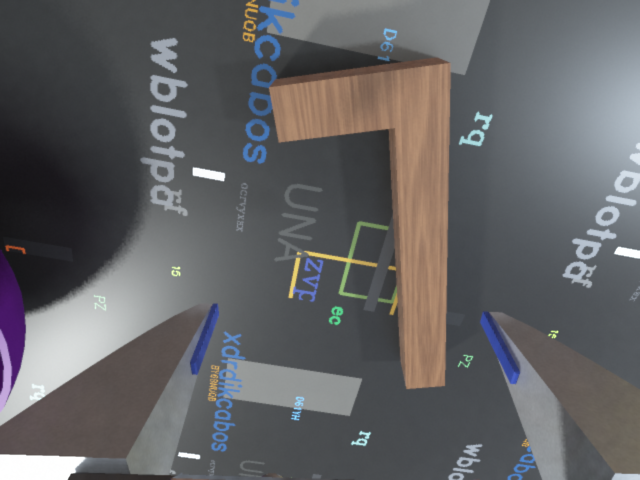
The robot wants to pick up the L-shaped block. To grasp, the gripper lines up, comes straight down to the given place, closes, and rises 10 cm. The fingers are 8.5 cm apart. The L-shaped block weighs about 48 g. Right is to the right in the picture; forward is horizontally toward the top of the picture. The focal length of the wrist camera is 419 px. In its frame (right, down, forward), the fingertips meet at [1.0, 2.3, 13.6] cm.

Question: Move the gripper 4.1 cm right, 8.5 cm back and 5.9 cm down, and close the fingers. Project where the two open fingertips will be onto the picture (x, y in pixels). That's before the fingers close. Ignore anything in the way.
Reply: [337, 366] and [493, 370]

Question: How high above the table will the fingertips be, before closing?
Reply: 0.8 cm

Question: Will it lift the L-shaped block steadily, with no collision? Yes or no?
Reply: Yes
